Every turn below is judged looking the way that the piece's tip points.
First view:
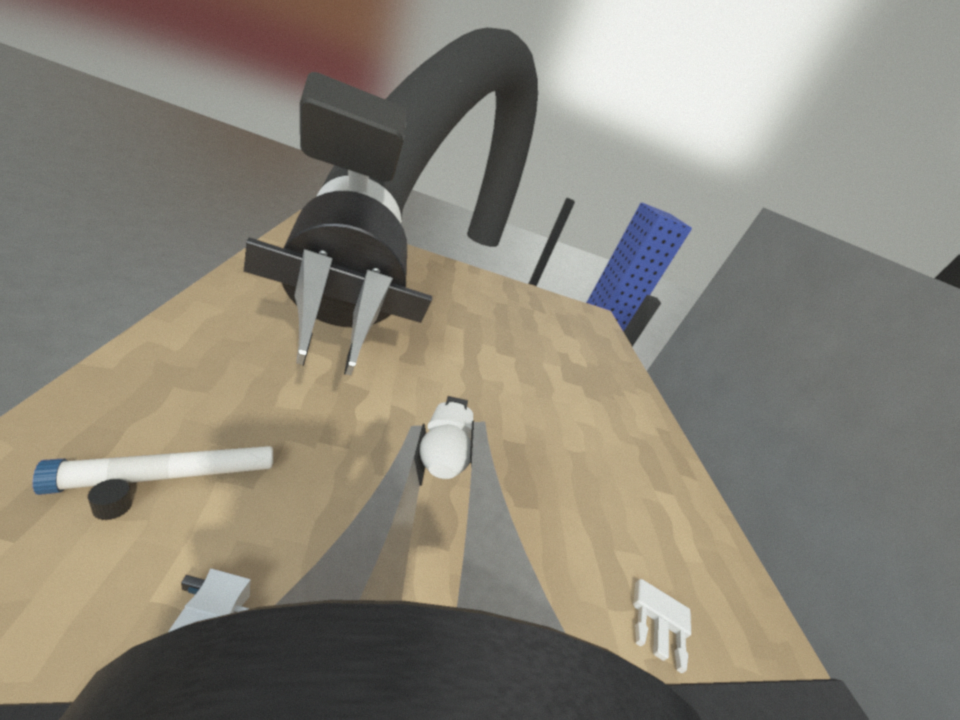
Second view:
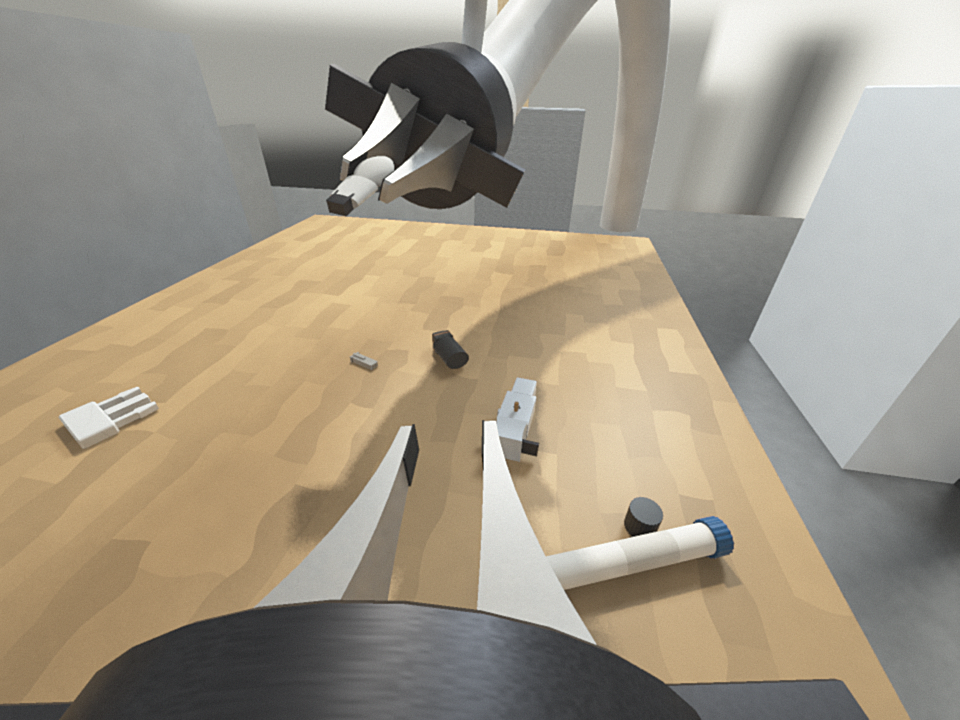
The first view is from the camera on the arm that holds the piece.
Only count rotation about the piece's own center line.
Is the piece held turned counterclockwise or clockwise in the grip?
clockwise
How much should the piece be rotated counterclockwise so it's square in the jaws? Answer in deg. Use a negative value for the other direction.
18
